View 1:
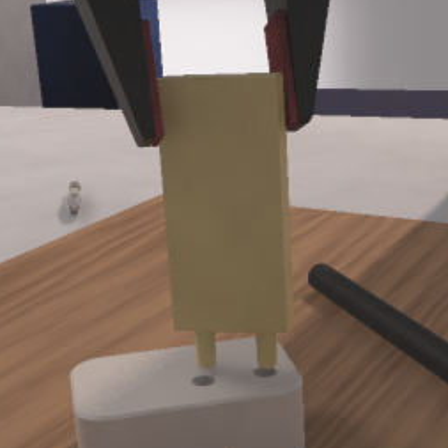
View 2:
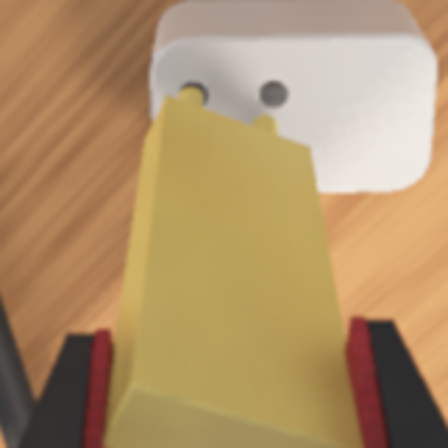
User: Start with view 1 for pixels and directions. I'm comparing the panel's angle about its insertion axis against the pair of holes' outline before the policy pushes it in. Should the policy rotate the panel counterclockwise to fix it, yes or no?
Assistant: Yes.
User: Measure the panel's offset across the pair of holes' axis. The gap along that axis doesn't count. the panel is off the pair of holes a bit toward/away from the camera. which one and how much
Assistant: away, 3 mm
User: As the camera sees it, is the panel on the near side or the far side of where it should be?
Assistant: the far side
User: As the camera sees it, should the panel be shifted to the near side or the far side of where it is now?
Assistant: the near side
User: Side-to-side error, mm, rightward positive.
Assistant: 1 mm
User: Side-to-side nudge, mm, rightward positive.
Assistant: -1 mm
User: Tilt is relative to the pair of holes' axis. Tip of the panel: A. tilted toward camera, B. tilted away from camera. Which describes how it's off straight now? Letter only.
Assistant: A
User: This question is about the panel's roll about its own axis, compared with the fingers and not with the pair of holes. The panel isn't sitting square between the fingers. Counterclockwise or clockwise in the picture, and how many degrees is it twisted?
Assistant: Clockwise, 24°
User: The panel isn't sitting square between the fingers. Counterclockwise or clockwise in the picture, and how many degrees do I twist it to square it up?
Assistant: Counterclockwise, 24°
